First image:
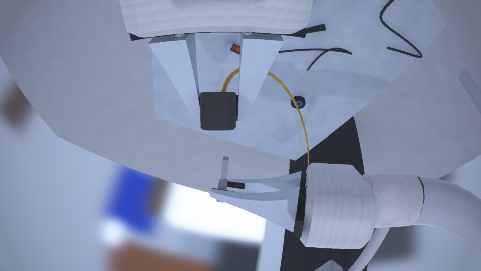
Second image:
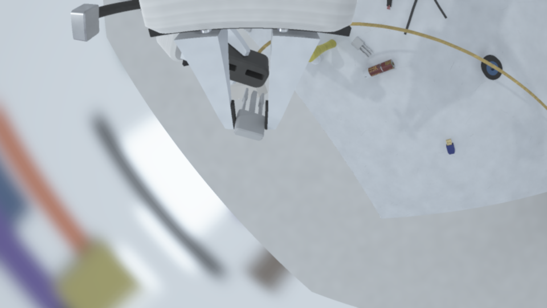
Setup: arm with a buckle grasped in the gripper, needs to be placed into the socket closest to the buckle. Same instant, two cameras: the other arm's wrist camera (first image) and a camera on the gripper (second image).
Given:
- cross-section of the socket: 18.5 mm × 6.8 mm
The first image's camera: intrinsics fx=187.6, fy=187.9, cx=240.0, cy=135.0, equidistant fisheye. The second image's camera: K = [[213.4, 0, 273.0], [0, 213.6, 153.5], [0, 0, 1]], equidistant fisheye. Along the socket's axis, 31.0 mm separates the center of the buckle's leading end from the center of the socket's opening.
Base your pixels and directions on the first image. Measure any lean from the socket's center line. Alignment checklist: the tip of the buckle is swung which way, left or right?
right
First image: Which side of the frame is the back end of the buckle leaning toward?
Left
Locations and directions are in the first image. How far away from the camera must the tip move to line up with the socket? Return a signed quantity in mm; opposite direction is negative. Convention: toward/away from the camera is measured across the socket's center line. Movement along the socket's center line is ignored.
+0.9
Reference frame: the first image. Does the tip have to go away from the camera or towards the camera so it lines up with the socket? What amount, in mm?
0.9 mm away
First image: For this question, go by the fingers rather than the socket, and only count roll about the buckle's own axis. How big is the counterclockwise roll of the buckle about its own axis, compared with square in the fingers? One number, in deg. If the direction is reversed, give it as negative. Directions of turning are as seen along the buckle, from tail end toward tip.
-21
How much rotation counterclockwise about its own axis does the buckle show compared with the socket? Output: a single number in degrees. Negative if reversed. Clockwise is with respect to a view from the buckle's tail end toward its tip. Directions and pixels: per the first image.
+1
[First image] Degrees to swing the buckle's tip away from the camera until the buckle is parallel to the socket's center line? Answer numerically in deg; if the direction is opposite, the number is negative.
-1
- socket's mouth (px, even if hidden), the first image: x=223, y=125
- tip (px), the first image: x=226, y=158
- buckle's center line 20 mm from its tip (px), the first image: x=223, y=177
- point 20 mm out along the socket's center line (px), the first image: x=223, y=146
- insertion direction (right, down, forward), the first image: [0.01, -0.99, -0.13]
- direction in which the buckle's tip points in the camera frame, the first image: [0.14, -0.99, -0.09]
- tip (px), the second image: x=254, y=92
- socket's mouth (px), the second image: x=254, y=74
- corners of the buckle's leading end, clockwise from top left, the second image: x=246, y=87, x=264, y=93, x=261, y=97, x=244, y=92
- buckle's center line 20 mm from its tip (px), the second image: x=251, y=110
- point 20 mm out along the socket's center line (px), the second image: x=254, y=87
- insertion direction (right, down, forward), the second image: [-0.04, -0.82, 0.57]
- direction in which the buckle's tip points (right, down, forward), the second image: [0.04, -0.88, 0.48]
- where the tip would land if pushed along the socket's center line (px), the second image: x=254, y=72
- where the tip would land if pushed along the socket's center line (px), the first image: x=226, y=126
